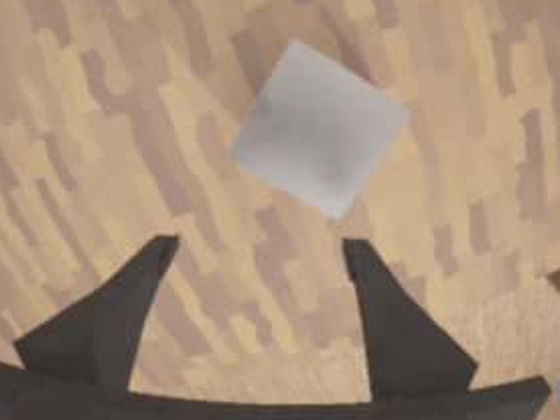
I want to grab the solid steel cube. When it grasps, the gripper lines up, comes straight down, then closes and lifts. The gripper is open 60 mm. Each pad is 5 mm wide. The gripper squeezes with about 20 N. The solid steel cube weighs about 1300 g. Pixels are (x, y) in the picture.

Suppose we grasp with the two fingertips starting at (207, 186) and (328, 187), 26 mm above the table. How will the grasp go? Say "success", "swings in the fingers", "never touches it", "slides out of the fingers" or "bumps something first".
bumps something first
